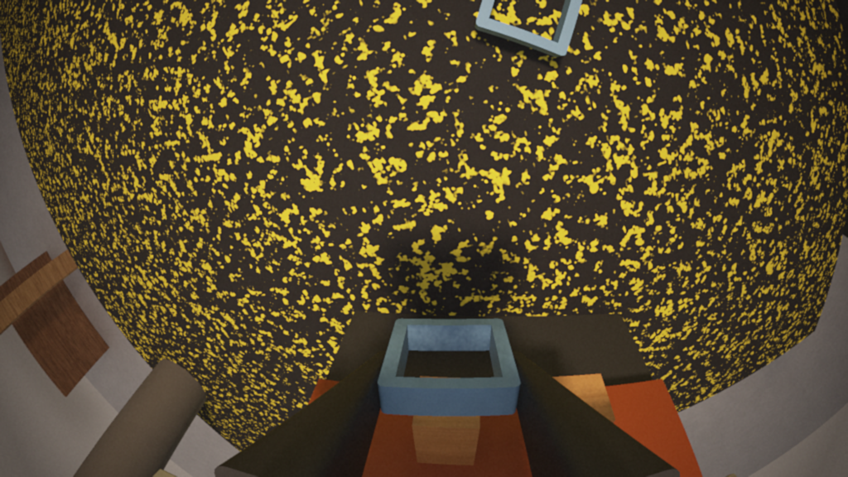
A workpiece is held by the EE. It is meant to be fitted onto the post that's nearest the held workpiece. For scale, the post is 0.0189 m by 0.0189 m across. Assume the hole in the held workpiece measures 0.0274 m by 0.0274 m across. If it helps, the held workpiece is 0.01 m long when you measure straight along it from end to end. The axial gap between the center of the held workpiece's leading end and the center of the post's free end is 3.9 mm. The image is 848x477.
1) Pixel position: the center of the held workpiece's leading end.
(448, 375)
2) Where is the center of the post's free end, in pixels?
(447, 401)
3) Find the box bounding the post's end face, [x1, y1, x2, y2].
[411, 376, 479, 428]
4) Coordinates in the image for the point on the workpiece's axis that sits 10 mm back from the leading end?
(449, 349)
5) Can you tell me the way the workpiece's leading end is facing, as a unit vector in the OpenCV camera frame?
[0.02, 0.97, 0.26]
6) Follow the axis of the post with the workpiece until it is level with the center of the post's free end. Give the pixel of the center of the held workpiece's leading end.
(448, 383)
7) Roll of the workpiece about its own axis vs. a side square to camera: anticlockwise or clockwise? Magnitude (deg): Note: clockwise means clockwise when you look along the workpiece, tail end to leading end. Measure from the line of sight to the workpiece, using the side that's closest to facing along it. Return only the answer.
0°
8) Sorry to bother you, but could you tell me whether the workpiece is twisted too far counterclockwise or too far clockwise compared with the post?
Counterclockwise
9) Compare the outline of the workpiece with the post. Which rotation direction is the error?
Counterclockwise
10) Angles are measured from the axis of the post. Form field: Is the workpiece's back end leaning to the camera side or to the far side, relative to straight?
The back end leans 12° to the far side.
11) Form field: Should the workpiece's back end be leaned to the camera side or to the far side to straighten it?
The back end should be leaned 12° to the camera side.
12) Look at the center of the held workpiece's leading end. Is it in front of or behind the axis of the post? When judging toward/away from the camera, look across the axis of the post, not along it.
behind
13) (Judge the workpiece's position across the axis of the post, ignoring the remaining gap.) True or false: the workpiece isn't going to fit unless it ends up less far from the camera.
True
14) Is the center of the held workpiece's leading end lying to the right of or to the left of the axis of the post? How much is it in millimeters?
0.2 mm right
